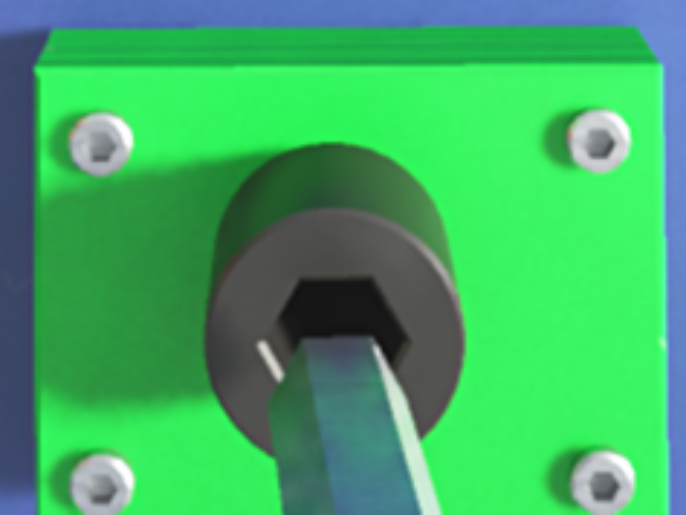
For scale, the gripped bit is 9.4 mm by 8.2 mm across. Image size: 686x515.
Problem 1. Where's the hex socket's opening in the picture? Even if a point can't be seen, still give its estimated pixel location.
(334, 343)

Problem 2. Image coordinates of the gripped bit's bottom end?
(335, 396)

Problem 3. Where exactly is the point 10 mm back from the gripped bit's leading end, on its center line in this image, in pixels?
(353, 476)

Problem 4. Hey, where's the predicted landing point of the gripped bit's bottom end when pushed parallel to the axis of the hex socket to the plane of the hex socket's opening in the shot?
(333, 343)

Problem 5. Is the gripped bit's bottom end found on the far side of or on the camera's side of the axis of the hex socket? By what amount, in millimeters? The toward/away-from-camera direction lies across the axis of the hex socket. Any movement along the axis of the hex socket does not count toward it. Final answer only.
0 mm

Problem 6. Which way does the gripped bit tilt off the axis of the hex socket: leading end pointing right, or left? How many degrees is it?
Left, 5°

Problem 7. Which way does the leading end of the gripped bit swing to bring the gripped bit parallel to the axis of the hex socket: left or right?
Right

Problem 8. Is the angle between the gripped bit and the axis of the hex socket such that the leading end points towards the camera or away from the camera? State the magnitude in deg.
Away, 4°

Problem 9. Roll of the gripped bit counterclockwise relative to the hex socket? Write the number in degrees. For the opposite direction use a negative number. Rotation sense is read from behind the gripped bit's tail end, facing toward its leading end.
-1

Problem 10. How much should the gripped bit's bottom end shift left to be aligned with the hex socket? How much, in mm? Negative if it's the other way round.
0
